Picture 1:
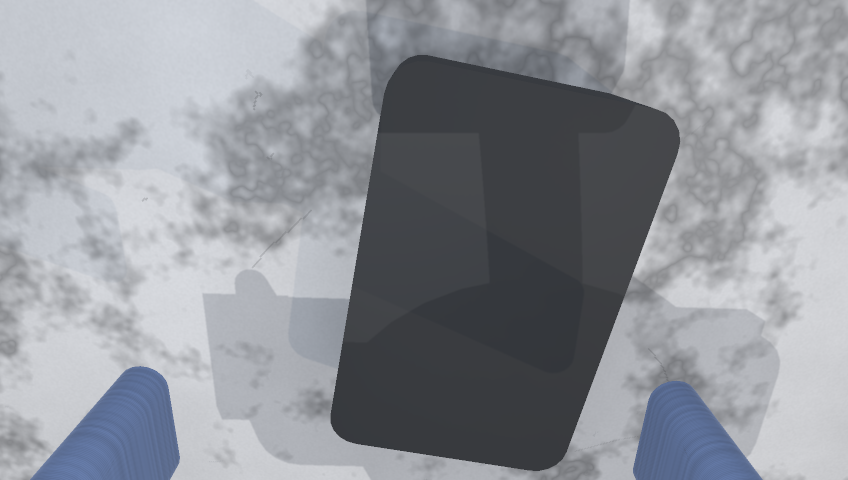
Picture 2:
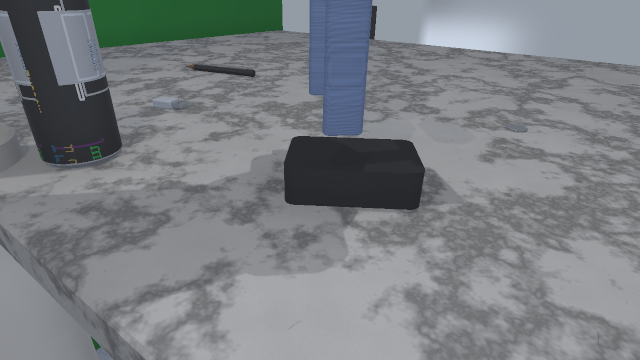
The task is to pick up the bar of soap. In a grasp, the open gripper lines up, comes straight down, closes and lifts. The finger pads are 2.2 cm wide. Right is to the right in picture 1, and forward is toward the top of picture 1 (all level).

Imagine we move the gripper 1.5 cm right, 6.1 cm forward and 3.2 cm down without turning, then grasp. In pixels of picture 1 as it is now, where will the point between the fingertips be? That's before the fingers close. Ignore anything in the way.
(493, 33)

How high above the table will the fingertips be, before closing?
1.5 cm

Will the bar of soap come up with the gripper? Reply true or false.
false
